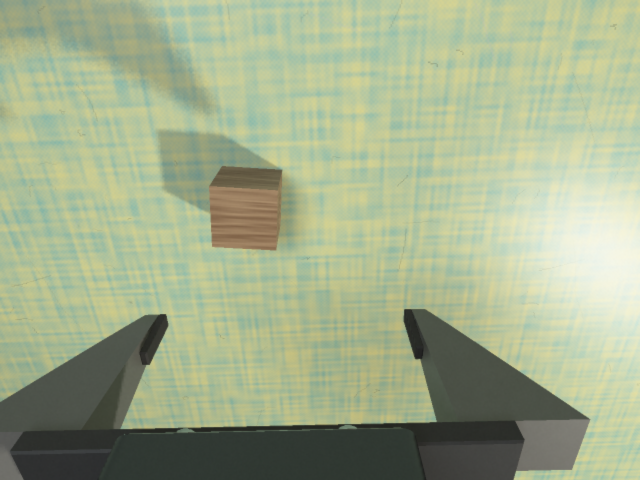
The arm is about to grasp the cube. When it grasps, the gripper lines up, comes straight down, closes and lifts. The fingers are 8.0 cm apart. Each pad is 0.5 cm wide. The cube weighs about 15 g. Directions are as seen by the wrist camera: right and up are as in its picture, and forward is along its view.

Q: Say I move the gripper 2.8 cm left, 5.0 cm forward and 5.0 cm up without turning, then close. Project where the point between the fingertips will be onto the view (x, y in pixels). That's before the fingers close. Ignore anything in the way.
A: [232, 186]

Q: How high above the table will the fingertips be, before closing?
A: 1.9 cm

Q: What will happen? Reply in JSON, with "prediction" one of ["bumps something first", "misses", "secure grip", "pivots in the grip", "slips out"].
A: {"prediction": "secure grip"}
